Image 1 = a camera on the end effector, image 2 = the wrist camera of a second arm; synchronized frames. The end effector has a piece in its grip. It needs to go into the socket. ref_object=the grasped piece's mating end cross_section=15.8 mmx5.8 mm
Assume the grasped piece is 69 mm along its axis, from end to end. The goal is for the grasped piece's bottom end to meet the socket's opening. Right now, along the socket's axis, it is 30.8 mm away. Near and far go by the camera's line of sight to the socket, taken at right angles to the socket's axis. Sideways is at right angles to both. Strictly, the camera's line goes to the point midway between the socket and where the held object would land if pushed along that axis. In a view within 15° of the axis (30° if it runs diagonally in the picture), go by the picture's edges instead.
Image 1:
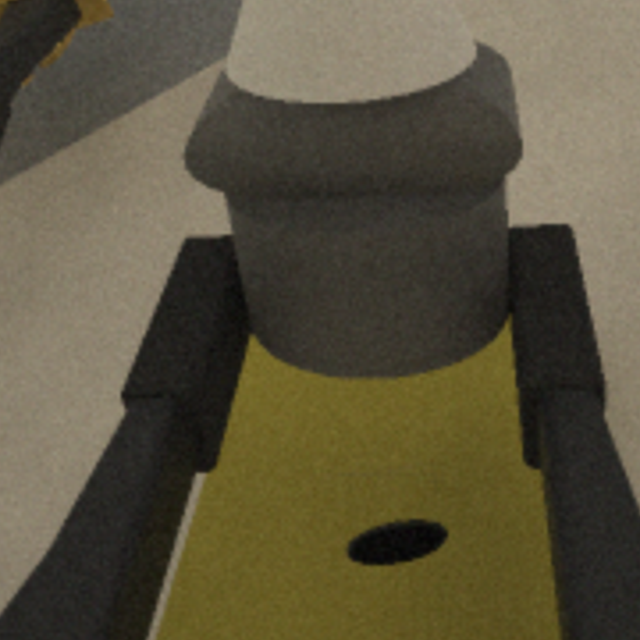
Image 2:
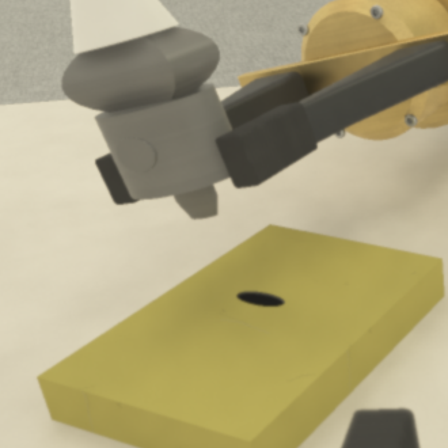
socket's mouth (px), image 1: (396, 542)
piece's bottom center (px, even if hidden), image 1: (385, 366)
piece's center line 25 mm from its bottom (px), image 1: (370, 236)
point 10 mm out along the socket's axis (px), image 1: (375, 503)
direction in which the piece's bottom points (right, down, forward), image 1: [0.08, 0.87, 0.48]
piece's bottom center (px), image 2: (204, 216)
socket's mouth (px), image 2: (260, 298)
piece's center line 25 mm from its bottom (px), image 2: (169, 136)
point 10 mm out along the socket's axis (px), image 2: (255, 271)
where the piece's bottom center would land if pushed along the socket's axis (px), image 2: (223, 305)
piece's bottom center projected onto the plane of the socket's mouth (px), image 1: (446, 494)
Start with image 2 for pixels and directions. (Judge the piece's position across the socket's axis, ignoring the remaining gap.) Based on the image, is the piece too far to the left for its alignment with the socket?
Yes
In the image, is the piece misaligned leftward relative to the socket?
Yes
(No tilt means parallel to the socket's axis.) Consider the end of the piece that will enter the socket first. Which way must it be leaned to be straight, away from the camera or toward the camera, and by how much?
Away from the camera, 10°
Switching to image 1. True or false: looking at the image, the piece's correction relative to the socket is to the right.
False
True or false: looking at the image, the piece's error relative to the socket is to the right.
True
